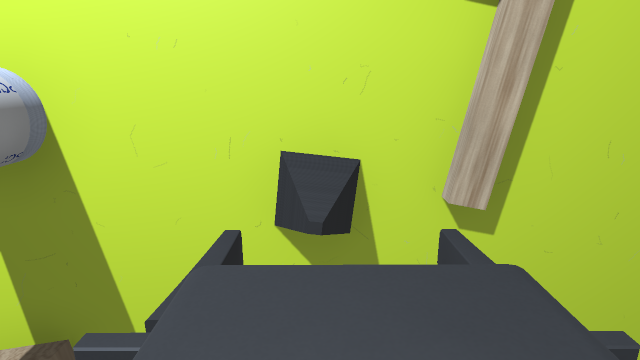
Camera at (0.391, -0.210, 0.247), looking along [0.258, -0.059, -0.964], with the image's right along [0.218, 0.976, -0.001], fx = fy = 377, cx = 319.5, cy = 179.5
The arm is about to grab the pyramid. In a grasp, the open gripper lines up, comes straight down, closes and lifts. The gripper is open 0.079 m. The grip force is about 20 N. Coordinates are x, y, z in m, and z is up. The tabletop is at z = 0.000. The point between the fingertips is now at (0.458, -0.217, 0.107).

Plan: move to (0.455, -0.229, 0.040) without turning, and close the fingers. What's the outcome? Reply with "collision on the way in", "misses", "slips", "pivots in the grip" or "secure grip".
secure grip

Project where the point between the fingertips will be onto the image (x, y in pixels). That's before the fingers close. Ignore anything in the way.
(313, 197)

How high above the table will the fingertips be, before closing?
0.040 m

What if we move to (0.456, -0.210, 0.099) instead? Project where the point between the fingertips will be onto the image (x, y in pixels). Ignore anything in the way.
(354, 231)

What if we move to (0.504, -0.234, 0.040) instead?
(323, 272)
